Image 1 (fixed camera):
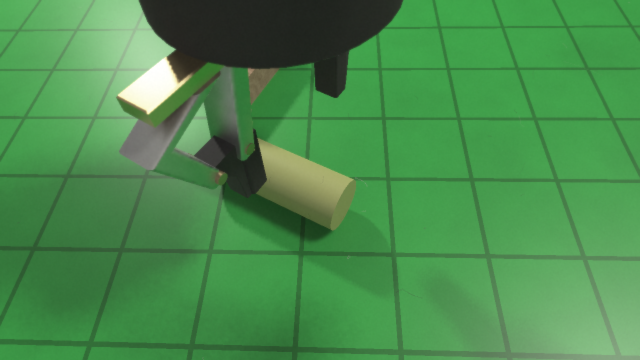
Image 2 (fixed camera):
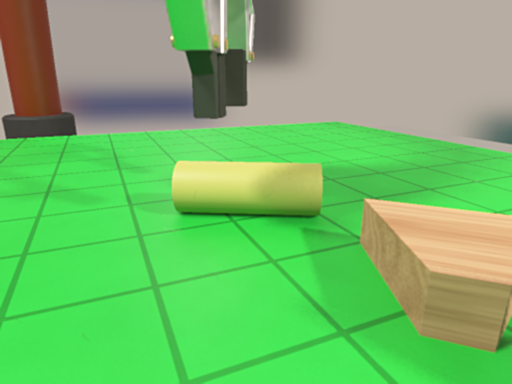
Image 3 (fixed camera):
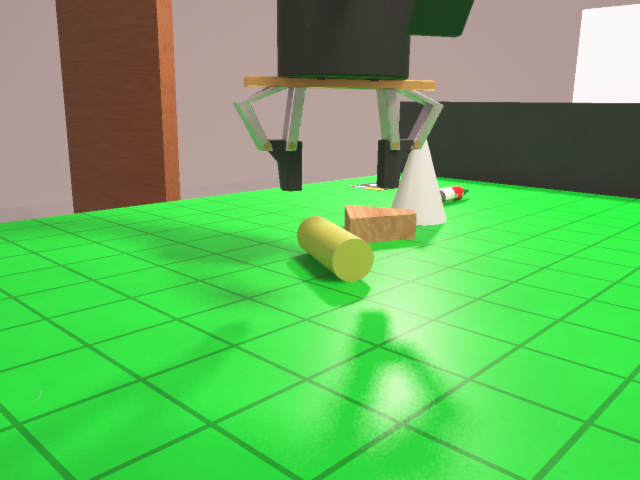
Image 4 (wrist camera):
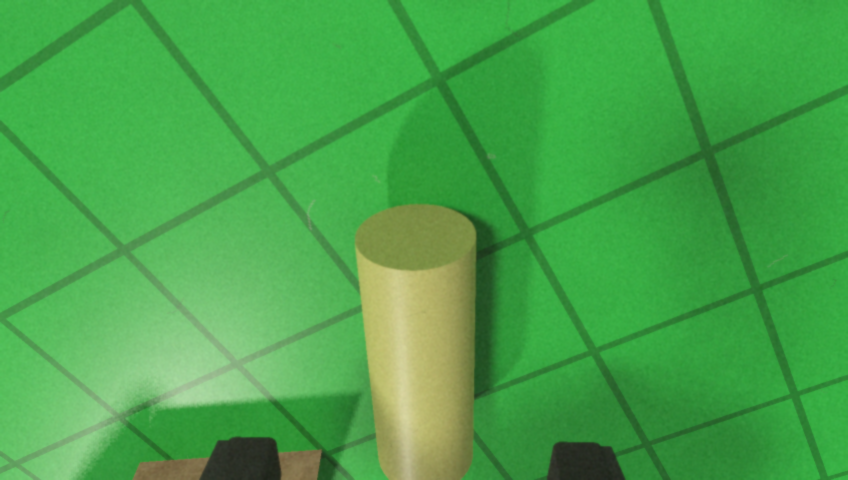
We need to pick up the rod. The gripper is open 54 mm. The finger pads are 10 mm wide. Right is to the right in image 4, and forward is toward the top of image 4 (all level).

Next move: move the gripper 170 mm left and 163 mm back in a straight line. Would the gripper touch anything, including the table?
Yes
